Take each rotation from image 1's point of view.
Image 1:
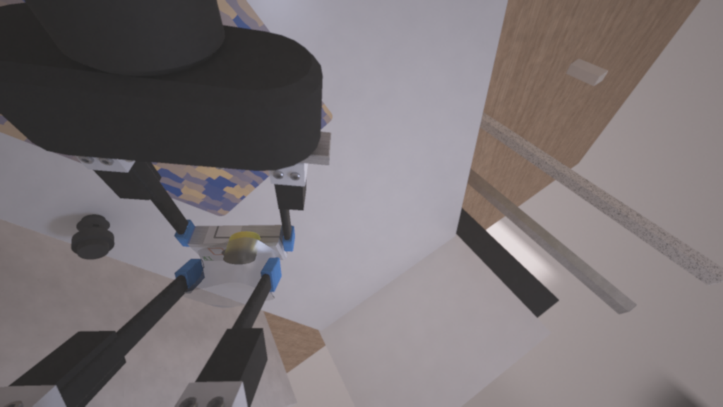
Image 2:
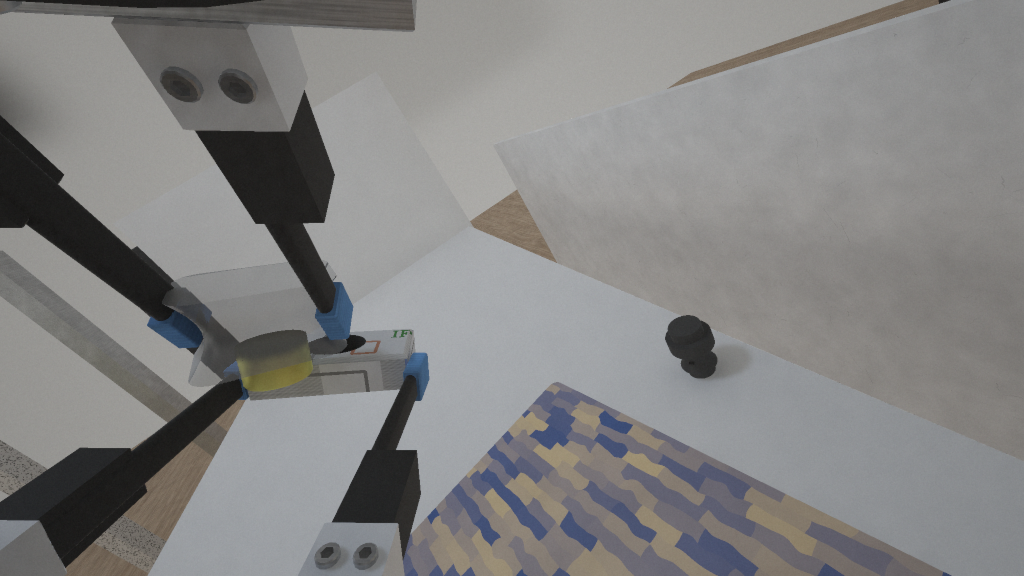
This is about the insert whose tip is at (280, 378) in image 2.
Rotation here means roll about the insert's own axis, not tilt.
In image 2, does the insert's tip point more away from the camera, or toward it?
Away
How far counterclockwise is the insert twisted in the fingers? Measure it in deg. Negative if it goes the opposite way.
25
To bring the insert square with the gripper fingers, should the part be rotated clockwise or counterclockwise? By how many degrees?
Clockwise, 25 deg
